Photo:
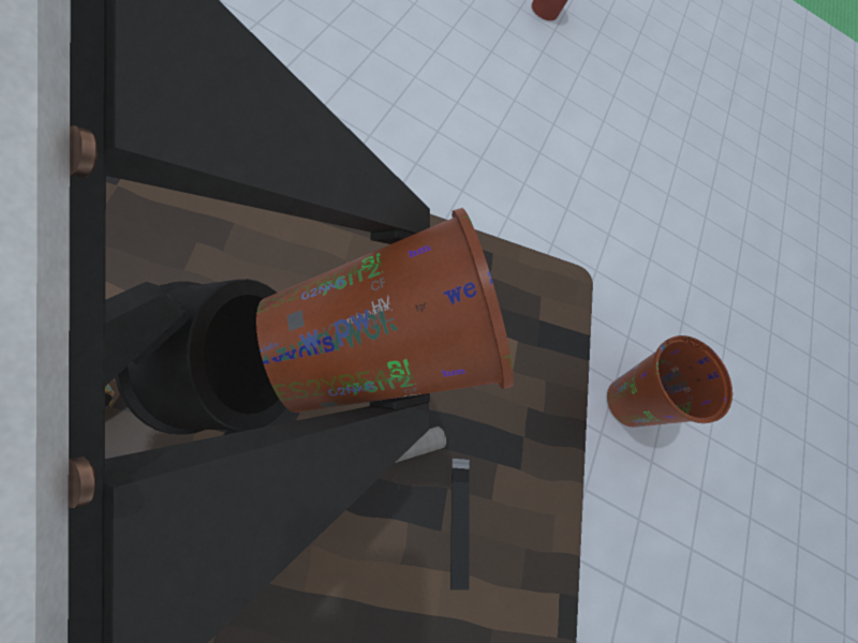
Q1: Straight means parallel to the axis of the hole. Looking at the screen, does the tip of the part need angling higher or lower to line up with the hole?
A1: Higher
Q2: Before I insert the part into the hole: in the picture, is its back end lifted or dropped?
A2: Lifted
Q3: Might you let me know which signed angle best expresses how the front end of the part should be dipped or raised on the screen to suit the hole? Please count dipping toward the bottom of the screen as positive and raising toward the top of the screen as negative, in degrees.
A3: -12.8°
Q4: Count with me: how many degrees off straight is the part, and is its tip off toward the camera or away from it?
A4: 23.8 degrees, toward the camera.
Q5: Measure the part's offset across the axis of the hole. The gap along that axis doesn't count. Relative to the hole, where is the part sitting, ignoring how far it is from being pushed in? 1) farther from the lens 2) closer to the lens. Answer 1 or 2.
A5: 2
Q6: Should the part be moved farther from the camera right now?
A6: Yes
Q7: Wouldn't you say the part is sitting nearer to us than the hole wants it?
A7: Yes
